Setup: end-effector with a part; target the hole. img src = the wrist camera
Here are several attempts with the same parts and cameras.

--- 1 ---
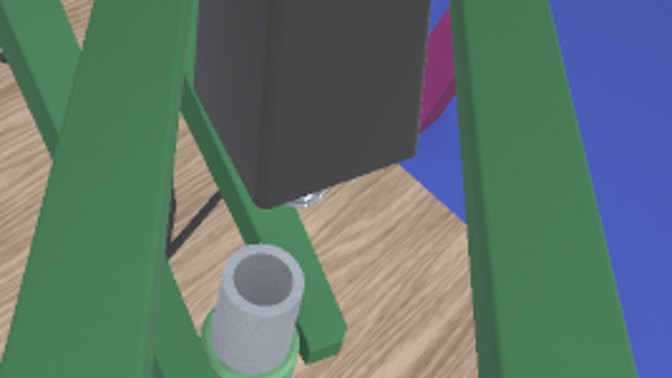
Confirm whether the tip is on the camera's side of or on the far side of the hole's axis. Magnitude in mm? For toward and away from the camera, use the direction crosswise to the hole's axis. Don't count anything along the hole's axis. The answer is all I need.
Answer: camera's side, 1.6 mm
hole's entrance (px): (263, 279)

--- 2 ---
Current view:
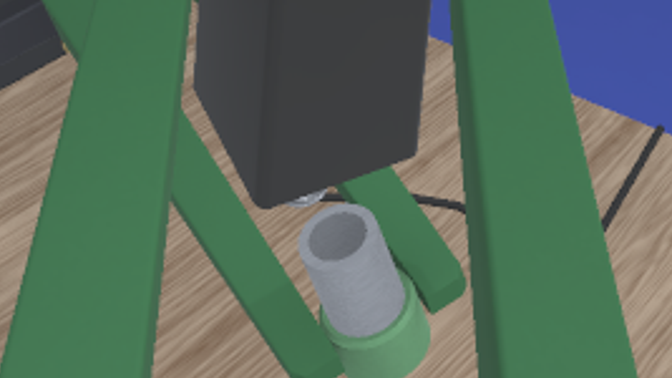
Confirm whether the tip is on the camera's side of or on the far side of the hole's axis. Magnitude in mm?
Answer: camera's side, 6.3 mm
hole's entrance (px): (337, 236)

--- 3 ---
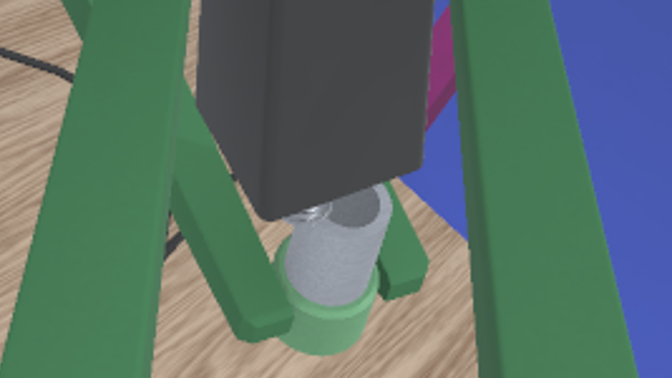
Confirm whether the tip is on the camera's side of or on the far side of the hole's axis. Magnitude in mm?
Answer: camera's side, 3.5 mm
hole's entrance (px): (348, 200)

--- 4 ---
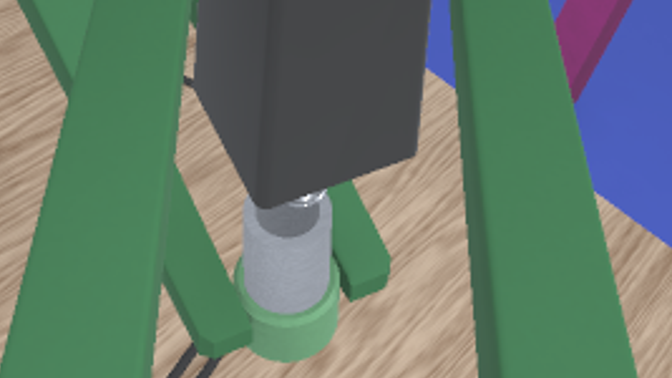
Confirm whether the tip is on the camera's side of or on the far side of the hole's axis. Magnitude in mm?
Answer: far side, 1.5 mm
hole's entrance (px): (287, 210)

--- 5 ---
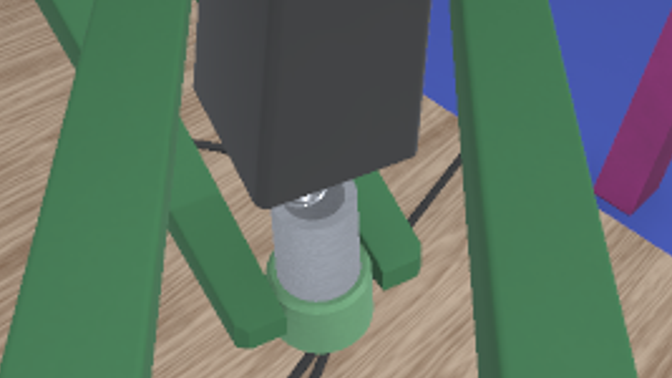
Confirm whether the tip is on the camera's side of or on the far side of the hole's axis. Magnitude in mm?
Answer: camera's side, 2.2 mm
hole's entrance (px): (313, 195)

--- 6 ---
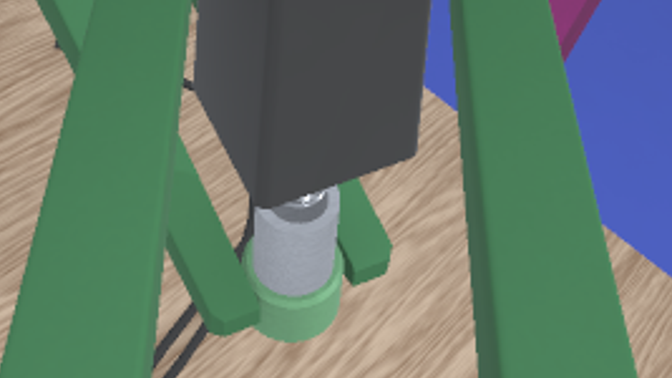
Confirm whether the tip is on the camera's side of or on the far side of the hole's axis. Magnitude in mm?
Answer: camera's side, 6.4 mm
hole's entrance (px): (298, 197)

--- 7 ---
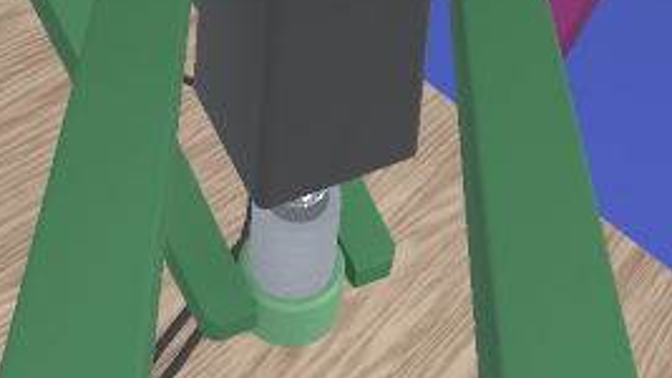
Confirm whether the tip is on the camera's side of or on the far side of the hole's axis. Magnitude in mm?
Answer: 0.0 mm
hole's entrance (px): (297, 195)

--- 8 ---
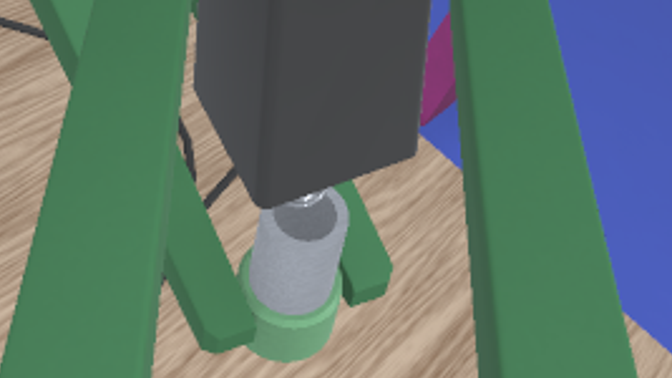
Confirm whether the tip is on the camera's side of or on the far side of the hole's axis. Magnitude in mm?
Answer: far side, 0.7 mm
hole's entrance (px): (305, 213)
